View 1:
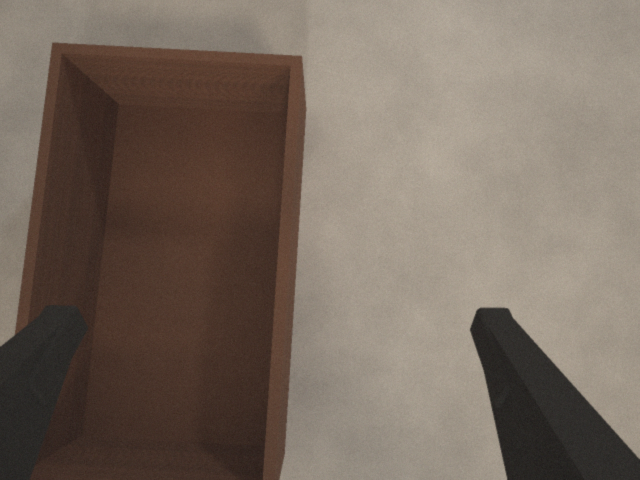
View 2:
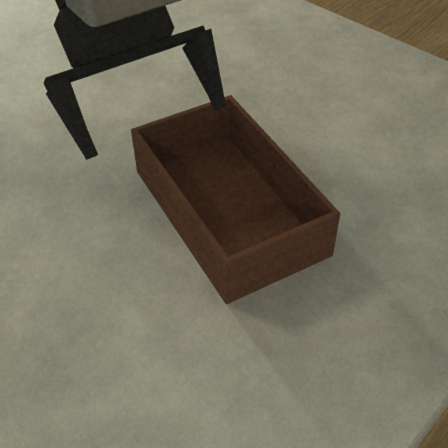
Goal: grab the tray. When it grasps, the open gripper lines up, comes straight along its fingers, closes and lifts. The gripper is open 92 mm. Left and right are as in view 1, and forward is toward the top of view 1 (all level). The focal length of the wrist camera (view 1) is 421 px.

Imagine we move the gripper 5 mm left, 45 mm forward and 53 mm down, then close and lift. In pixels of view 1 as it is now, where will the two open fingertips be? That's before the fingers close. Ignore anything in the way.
(157, 182) and (404, 183)

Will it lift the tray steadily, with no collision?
Yes

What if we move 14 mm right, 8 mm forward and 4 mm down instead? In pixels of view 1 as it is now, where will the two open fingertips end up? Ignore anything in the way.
(149, 282) and (521, 284)

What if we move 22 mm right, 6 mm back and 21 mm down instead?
(199, 333) and (522, 335)
